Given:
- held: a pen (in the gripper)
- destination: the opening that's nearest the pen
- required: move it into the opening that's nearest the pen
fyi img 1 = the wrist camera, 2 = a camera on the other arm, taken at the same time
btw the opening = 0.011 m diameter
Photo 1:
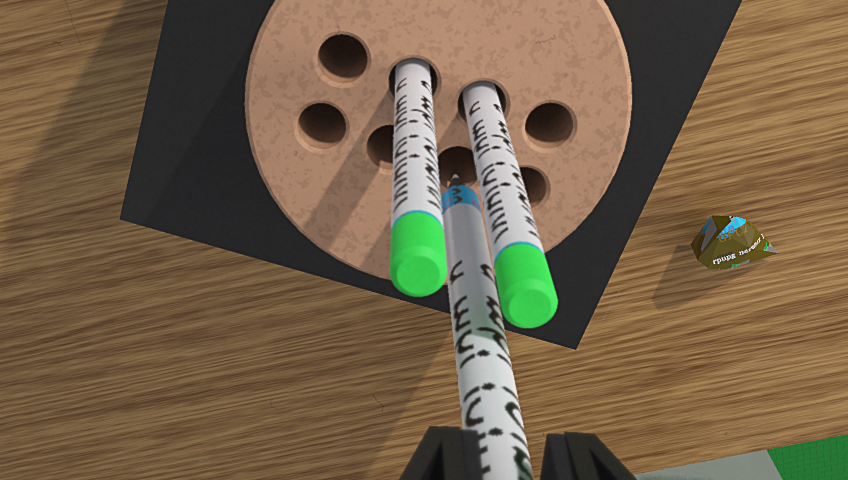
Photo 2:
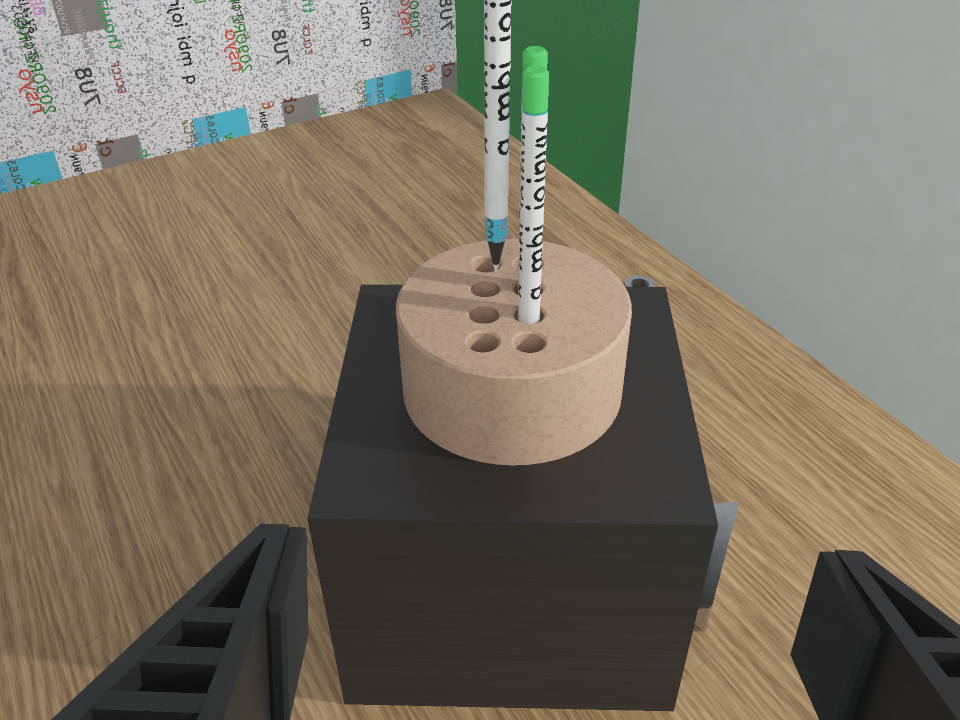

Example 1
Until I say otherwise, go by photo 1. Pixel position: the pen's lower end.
(455, 176)
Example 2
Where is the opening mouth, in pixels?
(457, 169)
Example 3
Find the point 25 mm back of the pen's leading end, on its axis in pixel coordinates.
(462, 224)
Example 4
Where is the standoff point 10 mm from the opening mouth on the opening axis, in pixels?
(459, 186)
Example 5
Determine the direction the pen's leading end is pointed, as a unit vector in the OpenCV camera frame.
[-0.03, -0.43, 0.90]
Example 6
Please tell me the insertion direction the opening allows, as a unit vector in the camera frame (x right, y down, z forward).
[-0.02, -0.43, 0.90]
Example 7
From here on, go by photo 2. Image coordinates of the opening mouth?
(484, 313)
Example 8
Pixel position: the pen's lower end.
(495, 271)
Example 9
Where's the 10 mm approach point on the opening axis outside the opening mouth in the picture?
(483, 290)
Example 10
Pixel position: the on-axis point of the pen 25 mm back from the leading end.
(496, 210)
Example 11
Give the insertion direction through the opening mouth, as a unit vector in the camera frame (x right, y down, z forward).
[0.01, 0.77, 0.64]
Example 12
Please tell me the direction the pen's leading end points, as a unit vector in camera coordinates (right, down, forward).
[0.00, 0.77, 0.64]
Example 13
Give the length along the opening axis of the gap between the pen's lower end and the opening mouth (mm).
16.2
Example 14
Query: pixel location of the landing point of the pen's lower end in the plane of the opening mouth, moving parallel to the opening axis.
(495, 308)
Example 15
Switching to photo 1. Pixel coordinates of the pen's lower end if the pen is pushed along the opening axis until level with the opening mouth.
(451, 149)
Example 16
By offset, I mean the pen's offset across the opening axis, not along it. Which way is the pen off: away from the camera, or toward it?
toward
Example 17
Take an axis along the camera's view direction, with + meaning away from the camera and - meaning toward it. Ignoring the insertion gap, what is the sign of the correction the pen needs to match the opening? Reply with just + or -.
+
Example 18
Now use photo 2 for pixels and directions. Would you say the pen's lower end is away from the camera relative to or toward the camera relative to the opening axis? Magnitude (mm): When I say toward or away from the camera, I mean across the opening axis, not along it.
2.9 mm away
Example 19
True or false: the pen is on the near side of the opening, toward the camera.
False
